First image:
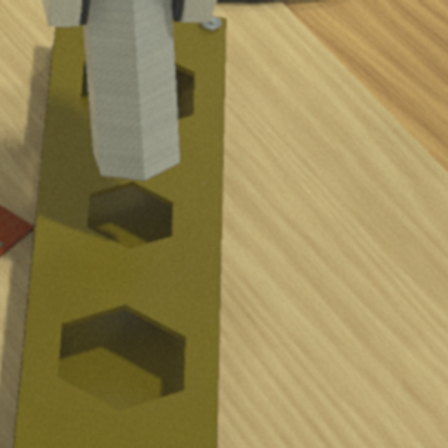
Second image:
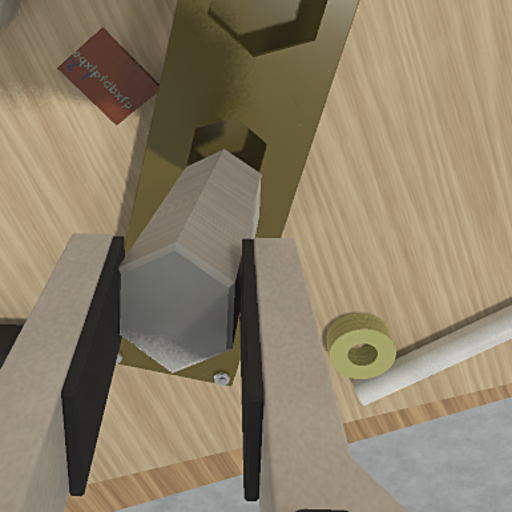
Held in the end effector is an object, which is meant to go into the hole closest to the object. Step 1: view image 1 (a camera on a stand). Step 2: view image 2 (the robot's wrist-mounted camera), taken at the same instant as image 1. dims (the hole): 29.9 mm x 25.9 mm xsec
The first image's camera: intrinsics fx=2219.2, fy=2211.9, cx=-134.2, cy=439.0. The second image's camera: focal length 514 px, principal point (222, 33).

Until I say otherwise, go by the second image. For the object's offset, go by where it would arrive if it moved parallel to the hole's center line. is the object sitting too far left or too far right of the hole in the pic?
too far left
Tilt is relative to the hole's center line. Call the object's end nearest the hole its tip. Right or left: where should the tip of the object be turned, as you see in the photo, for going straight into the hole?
left
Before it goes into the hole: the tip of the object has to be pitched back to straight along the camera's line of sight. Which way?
Toward the lens
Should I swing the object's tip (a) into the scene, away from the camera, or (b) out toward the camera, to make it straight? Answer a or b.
b
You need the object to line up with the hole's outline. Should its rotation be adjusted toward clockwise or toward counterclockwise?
It should be adjusted toward clockwise.
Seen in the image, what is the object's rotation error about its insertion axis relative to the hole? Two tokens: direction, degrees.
anticlockwise 12
